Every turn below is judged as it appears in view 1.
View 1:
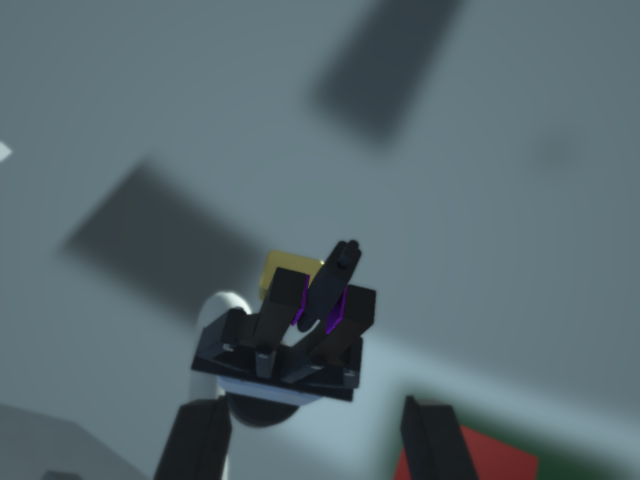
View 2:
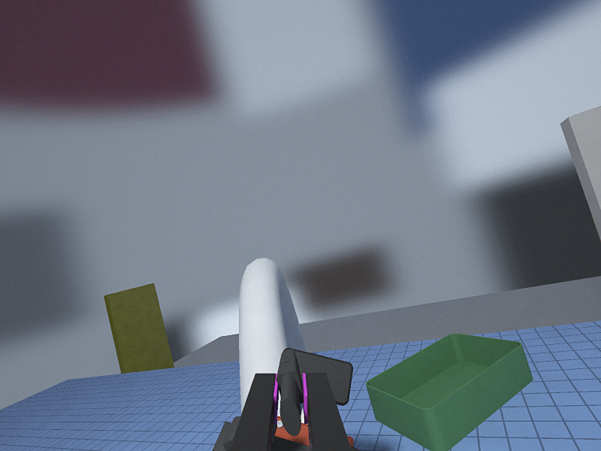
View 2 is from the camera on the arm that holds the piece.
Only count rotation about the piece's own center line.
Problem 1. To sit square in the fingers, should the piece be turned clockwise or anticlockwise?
anticlockwise
